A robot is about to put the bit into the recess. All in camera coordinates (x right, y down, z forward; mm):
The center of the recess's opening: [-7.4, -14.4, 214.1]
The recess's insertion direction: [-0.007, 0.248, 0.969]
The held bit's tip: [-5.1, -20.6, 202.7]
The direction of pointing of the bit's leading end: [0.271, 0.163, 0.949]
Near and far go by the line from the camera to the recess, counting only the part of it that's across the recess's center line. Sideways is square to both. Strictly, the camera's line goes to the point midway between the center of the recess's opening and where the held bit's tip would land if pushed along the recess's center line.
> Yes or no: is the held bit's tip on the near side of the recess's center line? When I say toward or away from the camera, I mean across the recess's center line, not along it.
No

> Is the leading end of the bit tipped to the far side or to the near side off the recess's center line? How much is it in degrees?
Far side, 3.5°

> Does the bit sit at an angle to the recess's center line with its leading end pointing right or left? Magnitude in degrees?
Right, 16.4°

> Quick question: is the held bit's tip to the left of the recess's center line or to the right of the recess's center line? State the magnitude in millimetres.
Right, 2.5 mm
